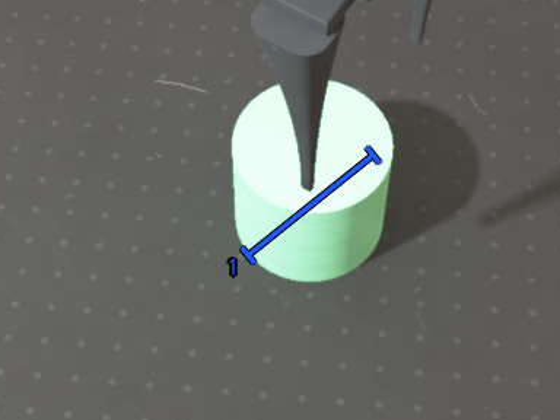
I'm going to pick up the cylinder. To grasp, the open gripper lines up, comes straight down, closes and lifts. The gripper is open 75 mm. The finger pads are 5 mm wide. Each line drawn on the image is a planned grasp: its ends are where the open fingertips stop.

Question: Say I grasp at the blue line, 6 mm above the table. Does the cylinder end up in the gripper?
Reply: Yes.
